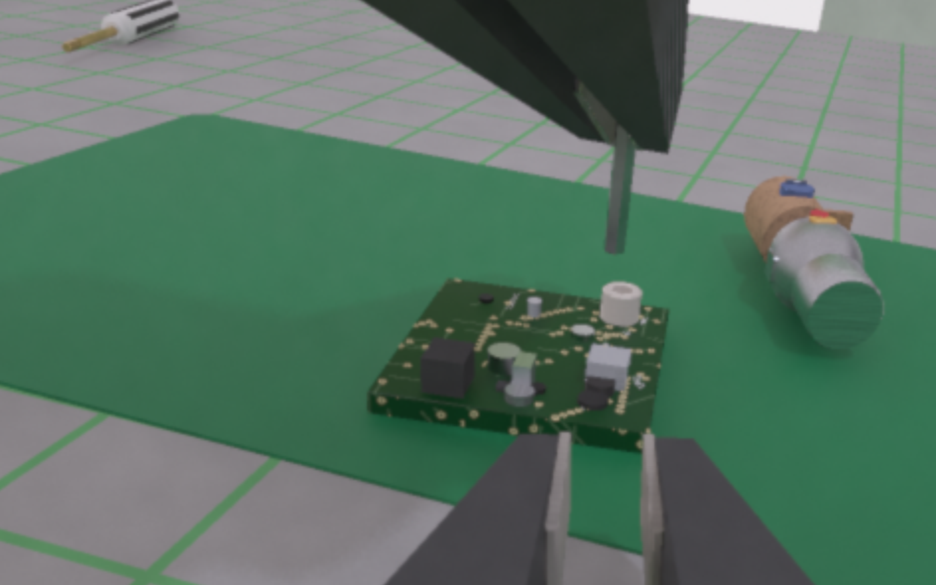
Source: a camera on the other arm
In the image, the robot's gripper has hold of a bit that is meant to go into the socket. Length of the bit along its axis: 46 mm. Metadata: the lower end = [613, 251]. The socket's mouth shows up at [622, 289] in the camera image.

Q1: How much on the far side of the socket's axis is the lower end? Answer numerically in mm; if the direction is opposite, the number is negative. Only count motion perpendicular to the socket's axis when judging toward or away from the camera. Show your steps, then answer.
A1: Lower end at [613, 251], socket at [622, 289]
Gap along the axis ≈ 10.9 mm
Pushed straight in, it lands at [609, 290]
Its miss has a component of 2.4 px toward the camera
Scale that way ≈ 1.51 px/mm
Offset = 2.4 / 1.51 = 1.6 mm
Answer: -1.6

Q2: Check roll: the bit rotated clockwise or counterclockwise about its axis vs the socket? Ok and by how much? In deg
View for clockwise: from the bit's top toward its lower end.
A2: Hard to tell from this view: somewhere between 7° counterclockwise and 48° counterclockwise. A closer look or another angle would help.

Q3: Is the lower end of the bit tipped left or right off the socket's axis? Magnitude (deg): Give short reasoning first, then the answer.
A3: Lower end at [613, 251]
20 mm back along its center line: [622, 172]
If it were straight, that would be at [622, 172]
The difference has a component of 0.0 px left
At about 4.11 px/mm, that's 0.0 / 4.11 = 0.0 mm
Its top leans asin(0.0 / 20) = 0° that way
Answer: 0°

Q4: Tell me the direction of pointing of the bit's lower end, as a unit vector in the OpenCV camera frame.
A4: [-0.09, 0.83, 0.54]

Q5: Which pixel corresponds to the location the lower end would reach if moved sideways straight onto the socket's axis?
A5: [626, 250]
